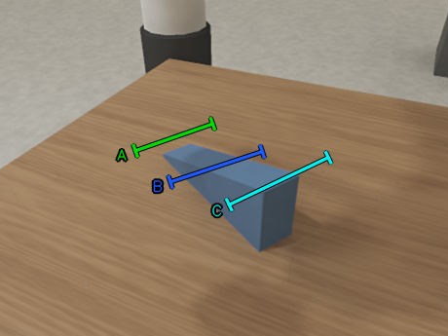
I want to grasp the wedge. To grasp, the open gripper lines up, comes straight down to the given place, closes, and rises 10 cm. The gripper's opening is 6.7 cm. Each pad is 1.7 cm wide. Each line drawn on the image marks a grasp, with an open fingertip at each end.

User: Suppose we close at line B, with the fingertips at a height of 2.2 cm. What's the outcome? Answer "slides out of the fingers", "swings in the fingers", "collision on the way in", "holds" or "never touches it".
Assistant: holds
